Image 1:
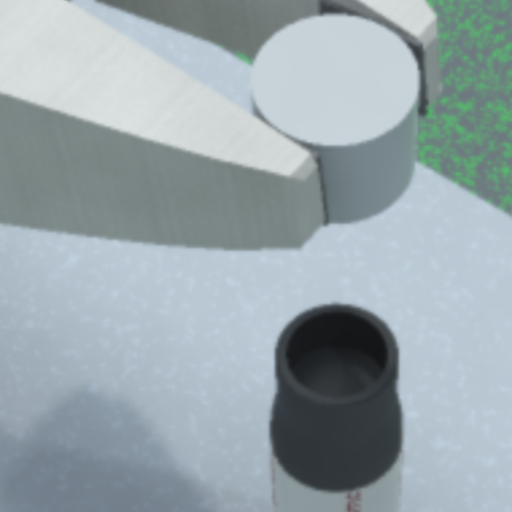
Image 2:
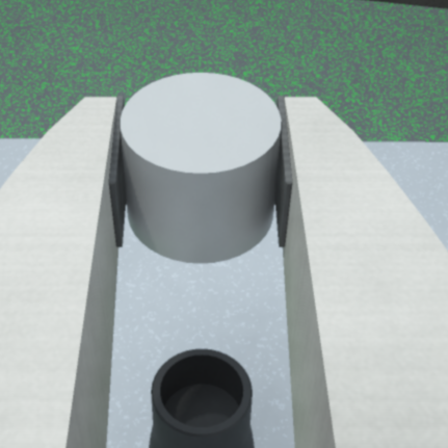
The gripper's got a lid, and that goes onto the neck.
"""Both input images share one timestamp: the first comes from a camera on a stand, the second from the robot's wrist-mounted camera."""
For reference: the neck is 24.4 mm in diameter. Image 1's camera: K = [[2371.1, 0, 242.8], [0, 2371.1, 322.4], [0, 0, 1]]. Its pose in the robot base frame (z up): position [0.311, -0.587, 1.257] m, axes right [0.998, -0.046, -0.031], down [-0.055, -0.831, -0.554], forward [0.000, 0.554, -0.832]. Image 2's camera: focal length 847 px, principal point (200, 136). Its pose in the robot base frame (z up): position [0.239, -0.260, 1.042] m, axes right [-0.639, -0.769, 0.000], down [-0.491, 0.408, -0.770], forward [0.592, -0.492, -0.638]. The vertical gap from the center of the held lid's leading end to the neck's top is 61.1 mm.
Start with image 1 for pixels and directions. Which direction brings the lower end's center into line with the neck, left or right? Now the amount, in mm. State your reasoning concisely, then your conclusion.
Lower end at (334, 160), neck at (336, 353)
Gap along the axis ≈ 61.1 mm
Pushed straight on, it lands at (334, 350)
Its miss has a component of 2.6 px left
Scale that way ≈ 5.11 px/mm
Offset = 2.6 / 5.11 = 0.5 mm
Answer: Right, 0.5 mm
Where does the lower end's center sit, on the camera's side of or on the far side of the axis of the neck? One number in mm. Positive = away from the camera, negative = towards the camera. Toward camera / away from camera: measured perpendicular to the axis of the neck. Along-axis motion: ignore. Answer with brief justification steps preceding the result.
Image 1: lower end at (334, 160), neck at (336, 353)
Image 2: lower end at (200, 209), neck at (201, 389)
Let g be the gap along the axis, d the offset away from image 1's camera, and s the offset to the right in image 1
s ≈ -0.5 mm
In image 1 it looks 33.8 mm out along the axis: 0.54 g + 0.84 d = 33.8
In image 2 it looks 33.2 mm out along the axis: 0.55 g - 0.49 d + 0.67 s = 33.2
Solving: g = 61.6 mm, d = 0.7 mm
Answer: 0.7
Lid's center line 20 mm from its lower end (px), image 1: (334, 87)
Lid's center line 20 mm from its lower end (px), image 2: (200, 128)
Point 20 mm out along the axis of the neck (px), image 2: (201, 338)
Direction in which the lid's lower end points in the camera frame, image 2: [0.00, 0.77, 0.64]
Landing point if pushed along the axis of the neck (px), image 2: (200, 392)
